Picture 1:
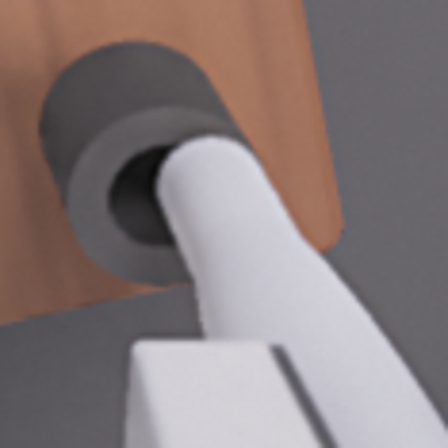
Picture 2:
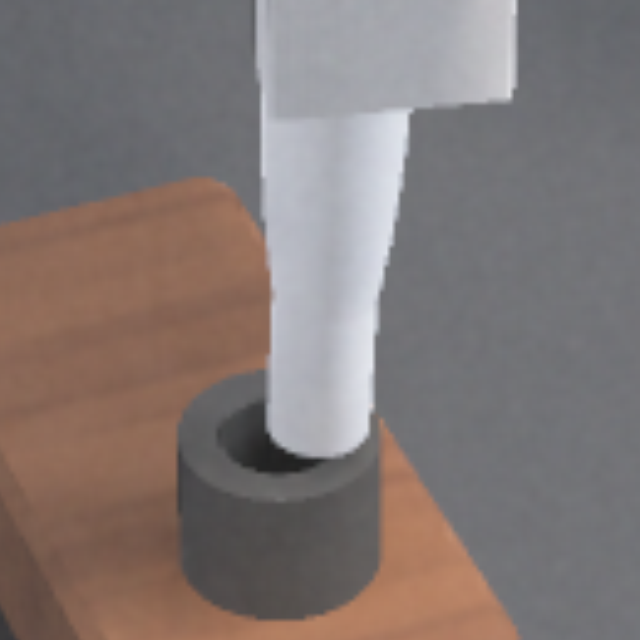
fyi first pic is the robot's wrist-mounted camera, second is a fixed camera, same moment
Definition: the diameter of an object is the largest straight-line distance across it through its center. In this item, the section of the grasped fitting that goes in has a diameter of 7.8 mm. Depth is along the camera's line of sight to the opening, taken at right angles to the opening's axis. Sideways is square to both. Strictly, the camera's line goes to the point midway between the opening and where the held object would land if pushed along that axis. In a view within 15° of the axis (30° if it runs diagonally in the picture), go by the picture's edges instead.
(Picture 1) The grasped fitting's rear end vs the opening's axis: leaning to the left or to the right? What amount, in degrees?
left, 1°
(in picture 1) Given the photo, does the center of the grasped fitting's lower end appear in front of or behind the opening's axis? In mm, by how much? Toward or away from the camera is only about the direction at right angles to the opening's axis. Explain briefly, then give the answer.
Picture 1: tip at [209, 184], opening at [166, 198]
Picture 2: tip at [317, 428], opening at [279, 433]
Let g be the gap along the axis, d the offset away from picture 1's camera, and s the offset to the right in picture 1
s ≈ 3.4 mm
In picture 1 it looks 0.3 mm out along the axis: 0.54 g + 0.84 d - 0.02 s = 0.3
In picture 2 it looks 0.4 mm out along the axis: 0.76 g - 0.38 d - 0.53 s = 0.4
Solving: g = 2.4 mm, d = -1.1 mm
So: in front, 1.1 mm
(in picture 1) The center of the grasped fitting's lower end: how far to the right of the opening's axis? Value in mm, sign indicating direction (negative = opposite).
3.4
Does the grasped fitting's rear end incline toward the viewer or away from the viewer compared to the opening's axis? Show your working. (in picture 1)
If it were straight, the grasped fitting would be seen about 33° from end-on
It's seen about 29° from end-on
Its rear end leans 33 - 29 = 4° toward the viewer, so its tip points away from the viewer
So: toward
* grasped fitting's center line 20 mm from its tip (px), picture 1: [281, 326]
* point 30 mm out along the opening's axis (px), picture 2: [277, 118]
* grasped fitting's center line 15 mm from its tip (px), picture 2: [326, 265]
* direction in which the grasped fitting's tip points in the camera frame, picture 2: [-0.06, 0.82, 0.57]
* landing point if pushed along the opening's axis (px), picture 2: [317, 452]
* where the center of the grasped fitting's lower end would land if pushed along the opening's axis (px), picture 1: [200, 168]
